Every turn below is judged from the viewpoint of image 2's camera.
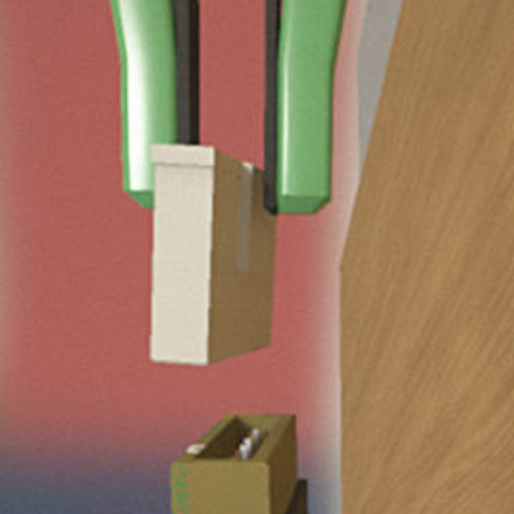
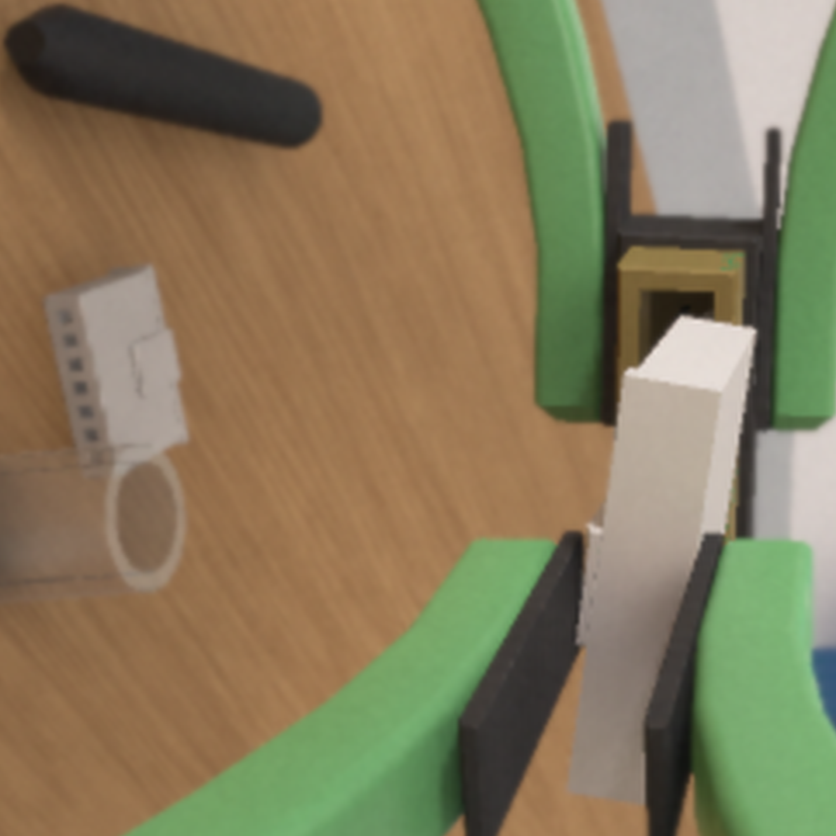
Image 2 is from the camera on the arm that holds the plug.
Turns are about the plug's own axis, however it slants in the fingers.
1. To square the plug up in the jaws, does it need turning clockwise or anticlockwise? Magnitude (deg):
9 degrees anticlockwise
